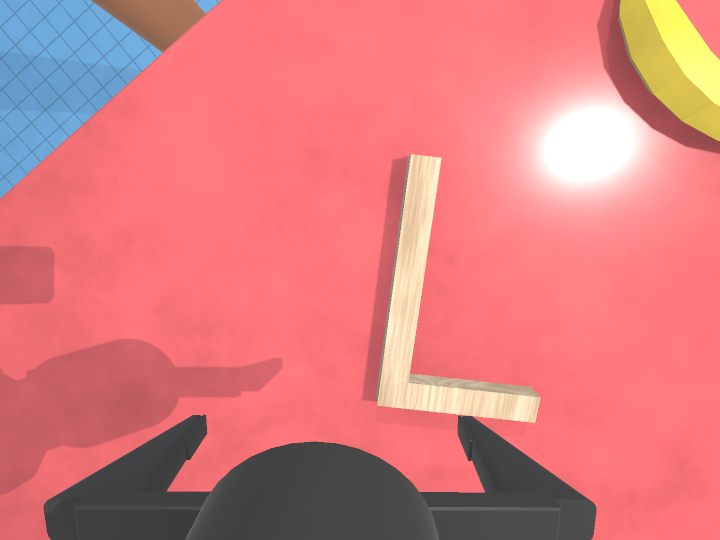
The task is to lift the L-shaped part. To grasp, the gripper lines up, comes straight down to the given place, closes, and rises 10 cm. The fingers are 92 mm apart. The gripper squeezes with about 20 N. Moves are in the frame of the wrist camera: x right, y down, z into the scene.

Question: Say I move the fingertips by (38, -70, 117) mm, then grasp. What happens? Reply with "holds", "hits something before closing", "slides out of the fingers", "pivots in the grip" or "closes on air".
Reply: holds

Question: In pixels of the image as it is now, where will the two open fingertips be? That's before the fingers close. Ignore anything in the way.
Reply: (332, 249) and (473, 250)

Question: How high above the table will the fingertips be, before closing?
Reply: 7 mm
